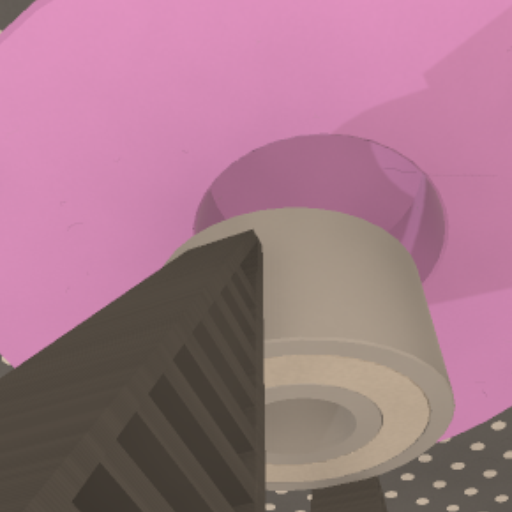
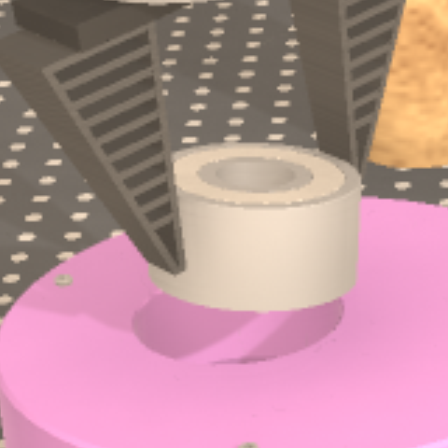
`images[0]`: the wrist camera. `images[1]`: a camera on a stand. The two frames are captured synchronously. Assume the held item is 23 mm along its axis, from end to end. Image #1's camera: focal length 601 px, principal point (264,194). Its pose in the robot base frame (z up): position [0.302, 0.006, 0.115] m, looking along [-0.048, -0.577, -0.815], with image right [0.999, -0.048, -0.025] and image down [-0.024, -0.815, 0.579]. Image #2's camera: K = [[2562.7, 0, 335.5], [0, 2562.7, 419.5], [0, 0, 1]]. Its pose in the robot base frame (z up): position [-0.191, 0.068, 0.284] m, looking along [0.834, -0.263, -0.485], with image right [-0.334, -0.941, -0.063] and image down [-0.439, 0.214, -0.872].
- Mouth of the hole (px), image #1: (319,244)
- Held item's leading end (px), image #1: (287,302)
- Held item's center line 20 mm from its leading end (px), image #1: (295,409)
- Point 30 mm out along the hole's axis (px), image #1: (329,375)
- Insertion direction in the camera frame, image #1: [0.03, -0.58, 0.82]
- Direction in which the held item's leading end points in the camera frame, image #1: [-0.04, -0.68, 0.74]
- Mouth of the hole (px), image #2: (237,314)
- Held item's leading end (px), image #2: (252,273)
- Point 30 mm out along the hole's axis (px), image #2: (226,192)
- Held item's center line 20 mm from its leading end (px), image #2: (255,187)
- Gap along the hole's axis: 0.0124 m
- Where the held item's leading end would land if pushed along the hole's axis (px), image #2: (257,323)
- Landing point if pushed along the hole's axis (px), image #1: (287,255)
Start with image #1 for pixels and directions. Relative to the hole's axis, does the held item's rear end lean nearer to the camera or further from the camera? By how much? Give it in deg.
Further, 7°
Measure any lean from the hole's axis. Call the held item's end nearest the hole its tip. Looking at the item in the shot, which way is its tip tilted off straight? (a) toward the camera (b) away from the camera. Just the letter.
a
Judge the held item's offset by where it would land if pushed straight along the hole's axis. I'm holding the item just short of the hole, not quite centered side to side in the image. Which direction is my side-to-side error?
Leftward.
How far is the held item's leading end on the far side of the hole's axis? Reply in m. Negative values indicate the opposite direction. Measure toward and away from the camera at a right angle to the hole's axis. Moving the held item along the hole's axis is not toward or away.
0.0025
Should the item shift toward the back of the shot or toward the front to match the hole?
Toward the front
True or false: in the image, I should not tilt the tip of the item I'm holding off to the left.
True
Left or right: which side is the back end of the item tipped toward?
Right
